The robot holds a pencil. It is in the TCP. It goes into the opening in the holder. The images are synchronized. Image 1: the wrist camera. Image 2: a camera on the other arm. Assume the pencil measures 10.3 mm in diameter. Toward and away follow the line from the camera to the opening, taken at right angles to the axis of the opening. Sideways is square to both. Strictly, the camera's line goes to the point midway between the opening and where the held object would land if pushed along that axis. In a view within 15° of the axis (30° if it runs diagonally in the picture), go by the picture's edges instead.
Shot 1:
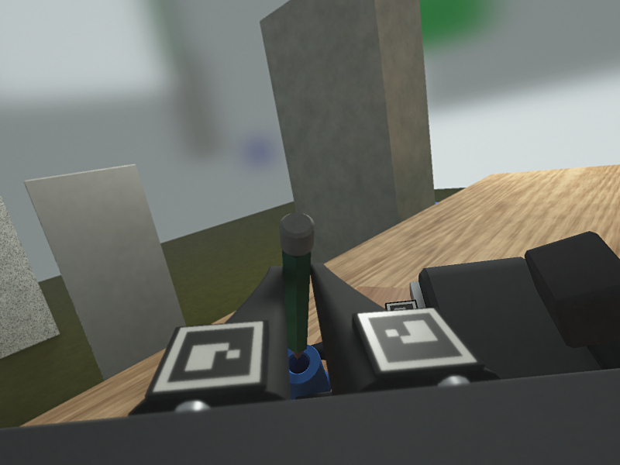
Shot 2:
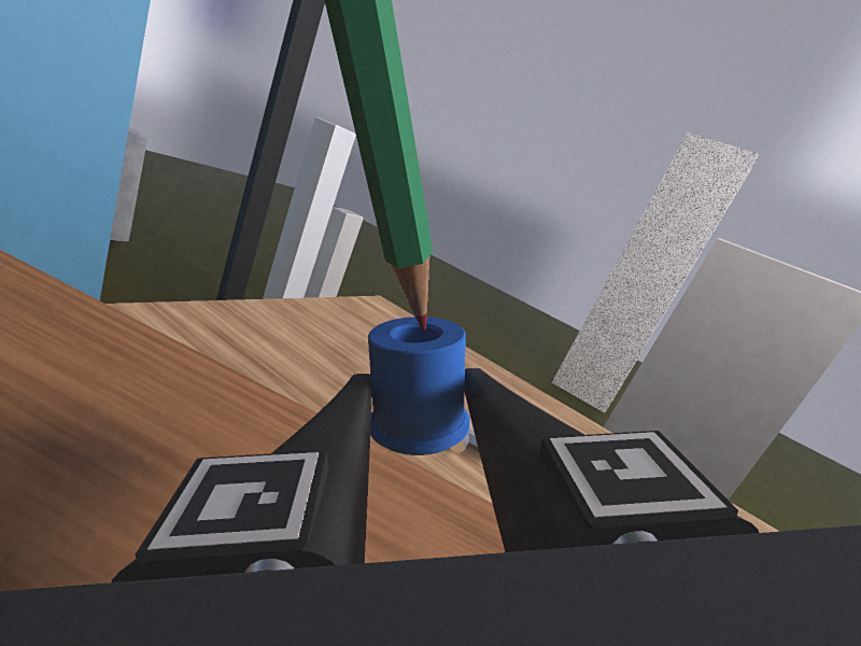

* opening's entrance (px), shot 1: (298, 362)
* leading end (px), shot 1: (297, 359)
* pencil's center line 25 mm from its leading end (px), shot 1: (297, 337)
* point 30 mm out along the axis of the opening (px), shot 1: (283, 327)
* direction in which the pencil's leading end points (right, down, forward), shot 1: [-0.02, 0.66, 0.75]
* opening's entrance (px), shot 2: (416, 332)
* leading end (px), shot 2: (423, 329)
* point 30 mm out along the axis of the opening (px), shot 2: (413, 200)
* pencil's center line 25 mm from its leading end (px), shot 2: (404, 230)
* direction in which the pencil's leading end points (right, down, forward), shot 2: [0.16, 0.80, 0.58]
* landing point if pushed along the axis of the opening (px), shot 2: (423, 331)
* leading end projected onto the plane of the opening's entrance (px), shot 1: (298, 359)
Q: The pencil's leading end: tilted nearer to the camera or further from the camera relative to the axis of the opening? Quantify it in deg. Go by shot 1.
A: 14 degrees further
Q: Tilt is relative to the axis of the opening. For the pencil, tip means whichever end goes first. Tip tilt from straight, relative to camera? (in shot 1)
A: 14° away from the camera.
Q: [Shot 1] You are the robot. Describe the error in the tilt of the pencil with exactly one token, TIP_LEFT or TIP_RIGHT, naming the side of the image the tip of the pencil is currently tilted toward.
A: TIP_LEFT
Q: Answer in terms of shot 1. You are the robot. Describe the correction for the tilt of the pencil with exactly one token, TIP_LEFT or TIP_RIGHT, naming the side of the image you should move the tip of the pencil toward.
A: TIP_RIGHT
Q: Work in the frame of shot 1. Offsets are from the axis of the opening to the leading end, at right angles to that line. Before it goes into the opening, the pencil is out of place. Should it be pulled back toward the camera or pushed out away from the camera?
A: Pulled back
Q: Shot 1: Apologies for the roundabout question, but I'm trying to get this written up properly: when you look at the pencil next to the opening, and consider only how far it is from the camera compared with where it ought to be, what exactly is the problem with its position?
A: It's too far from the camera
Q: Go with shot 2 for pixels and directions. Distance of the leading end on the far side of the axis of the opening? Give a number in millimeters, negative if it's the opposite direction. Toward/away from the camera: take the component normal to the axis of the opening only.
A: 0.4
